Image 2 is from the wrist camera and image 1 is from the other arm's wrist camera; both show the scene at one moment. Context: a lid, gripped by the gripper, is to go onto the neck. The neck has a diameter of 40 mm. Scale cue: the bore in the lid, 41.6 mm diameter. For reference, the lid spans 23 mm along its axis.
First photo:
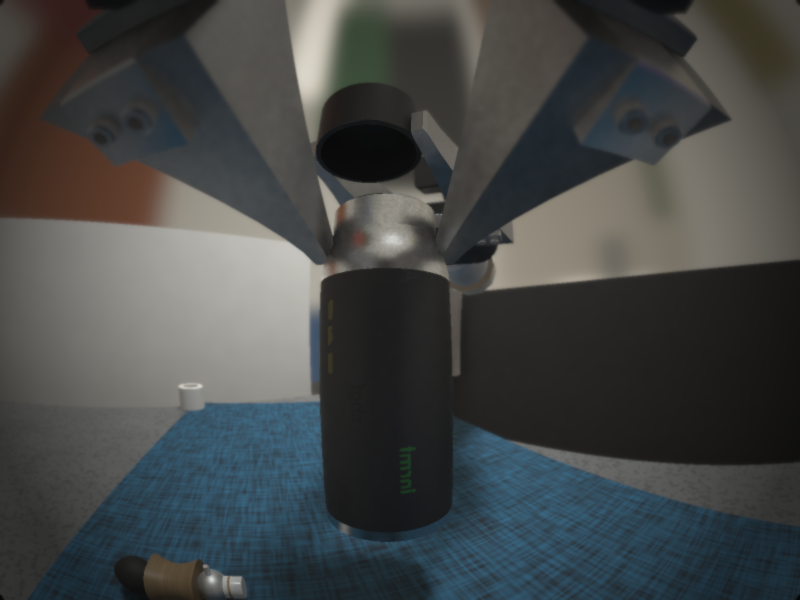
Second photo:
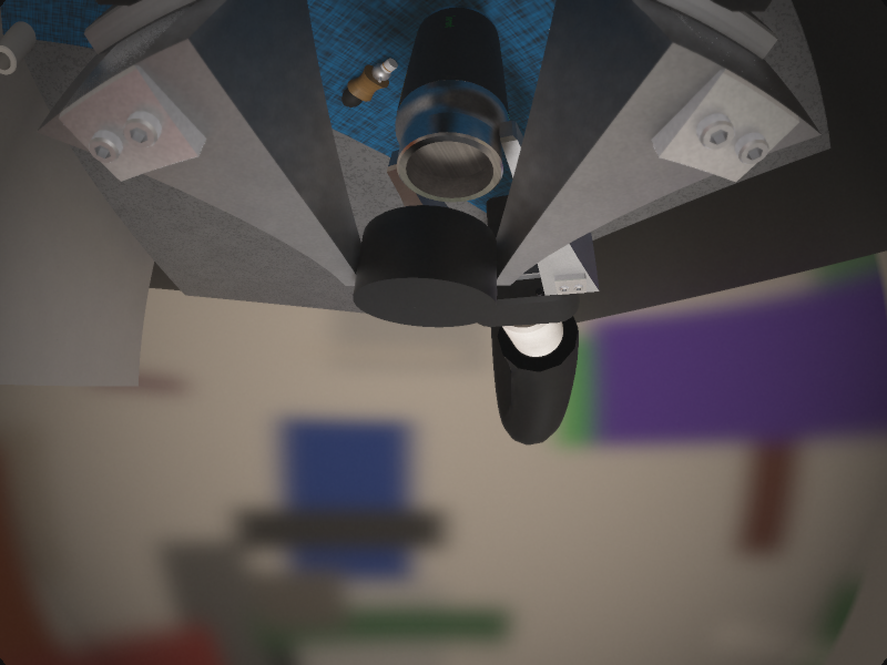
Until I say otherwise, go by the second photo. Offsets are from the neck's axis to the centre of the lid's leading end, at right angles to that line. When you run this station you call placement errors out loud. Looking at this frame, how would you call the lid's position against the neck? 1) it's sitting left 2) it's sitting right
1
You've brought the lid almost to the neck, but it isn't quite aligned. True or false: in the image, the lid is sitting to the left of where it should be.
True
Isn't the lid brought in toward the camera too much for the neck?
No
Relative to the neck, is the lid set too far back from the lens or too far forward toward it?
Too far back from the lens, 5.2 mm.
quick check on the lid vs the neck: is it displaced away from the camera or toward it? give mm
away from the camera, 5.2 mm
